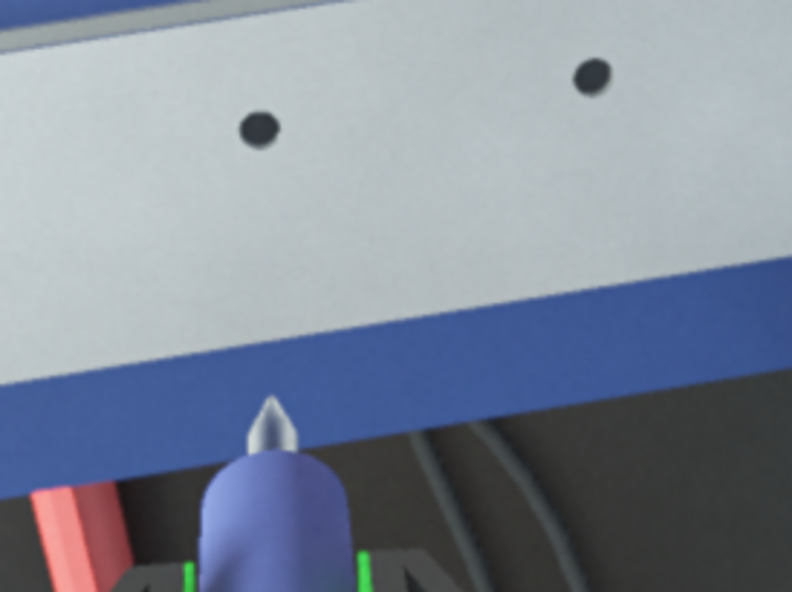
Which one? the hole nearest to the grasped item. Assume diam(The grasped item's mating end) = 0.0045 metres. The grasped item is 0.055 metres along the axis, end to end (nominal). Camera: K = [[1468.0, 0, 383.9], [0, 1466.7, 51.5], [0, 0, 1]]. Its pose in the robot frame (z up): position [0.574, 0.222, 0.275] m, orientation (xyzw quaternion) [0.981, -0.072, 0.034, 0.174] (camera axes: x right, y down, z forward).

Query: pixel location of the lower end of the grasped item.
[271, 399]

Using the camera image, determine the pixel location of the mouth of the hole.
[260, 130]

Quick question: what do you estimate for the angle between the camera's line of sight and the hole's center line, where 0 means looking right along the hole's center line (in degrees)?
23 deg

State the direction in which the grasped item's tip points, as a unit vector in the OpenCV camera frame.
[-0.09, -0.34, 0.94]

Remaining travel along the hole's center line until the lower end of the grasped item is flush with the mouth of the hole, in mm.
79.5 mm

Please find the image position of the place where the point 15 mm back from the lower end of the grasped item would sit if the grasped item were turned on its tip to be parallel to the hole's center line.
[274, 496]

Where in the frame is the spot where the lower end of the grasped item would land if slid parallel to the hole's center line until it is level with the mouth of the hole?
[261, 96]

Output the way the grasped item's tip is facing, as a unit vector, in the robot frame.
[0.00, 0.00, -1.00]

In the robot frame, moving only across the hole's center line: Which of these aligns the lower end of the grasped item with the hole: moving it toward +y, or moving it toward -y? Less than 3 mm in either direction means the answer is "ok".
-y

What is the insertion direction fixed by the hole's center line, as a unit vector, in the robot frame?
[0.00, 0.00, -1.00]

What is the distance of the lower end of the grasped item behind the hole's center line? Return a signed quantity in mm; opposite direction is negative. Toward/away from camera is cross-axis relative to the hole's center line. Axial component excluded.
-5.3

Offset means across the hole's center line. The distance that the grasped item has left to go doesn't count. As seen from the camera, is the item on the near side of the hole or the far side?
near

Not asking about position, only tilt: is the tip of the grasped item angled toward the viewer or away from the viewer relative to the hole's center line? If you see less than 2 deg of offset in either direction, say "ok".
ok
